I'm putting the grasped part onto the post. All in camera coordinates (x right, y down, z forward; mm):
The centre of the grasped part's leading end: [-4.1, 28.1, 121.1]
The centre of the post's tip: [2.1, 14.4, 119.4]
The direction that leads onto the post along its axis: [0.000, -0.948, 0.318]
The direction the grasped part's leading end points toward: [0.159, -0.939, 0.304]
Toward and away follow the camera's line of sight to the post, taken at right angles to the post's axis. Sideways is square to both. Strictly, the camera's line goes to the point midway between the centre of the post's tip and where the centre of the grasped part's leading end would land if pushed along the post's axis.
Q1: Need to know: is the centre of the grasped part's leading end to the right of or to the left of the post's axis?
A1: left

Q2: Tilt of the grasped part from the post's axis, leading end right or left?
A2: right

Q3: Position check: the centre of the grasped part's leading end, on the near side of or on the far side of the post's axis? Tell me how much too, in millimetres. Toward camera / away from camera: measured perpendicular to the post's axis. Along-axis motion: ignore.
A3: 6 mm to the far side

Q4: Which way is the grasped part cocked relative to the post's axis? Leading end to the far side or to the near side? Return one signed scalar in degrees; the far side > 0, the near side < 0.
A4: -1
